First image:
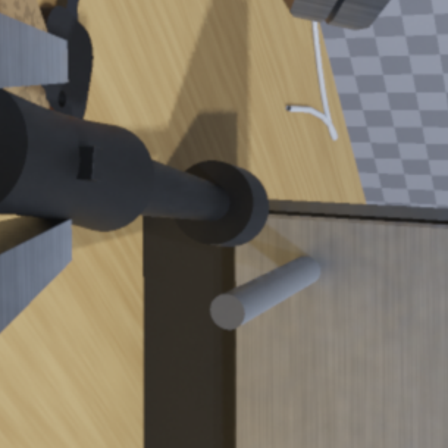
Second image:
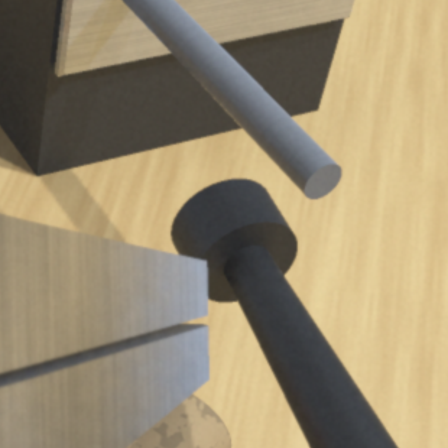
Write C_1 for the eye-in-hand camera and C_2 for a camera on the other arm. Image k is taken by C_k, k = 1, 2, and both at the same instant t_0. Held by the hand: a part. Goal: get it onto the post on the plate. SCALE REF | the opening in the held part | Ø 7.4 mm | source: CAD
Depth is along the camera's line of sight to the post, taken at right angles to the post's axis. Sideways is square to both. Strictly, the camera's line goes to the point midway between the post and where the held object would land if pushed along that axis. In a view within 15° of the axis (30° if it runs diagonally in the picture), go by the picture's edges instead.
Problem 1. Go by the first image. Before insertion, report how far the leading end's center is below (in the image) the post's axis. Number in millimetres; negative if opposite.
-18.4
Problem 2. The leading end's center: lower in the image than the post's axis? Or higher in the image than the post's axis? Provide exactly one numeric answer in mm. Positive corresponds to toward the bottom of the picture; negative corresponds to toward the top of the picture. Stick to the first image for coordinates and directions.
-18.4
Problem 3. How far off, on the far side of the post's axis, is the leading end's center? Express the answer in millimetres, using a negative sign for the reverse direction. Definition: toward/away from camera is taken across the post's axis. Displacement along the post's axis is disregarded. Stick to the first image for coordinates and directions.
-10.3
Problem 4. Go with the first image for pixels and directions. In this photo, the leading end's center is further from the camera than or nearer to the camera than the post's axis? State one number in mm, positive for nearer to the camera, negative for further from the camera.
+10.3
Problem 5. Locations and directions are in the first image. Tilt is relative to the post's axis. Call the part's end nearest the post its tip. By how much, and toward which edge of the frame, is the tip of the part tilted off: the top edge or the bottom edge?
9° toward the bottom edge
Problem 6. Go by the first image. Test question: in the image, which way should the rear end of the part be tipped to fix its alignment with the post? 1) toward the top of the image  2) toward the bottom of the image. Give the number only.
2
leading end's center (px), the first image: (228, 206)
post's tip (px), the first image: (227, 311)
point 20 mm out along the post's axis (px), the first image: (191, 330)
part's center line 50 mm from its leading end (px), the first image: (116, 180)
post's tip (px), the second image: (323, 181)
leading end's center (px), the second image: (220, 218)
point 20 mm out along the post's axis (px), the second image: (403, 264)
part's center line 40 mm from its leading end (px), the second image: (343, 431)
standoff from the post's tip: 3.1 mm
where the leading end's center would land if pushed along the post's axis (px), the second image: (209, 205)
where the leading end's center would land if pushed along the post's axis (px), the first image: (233, 204)
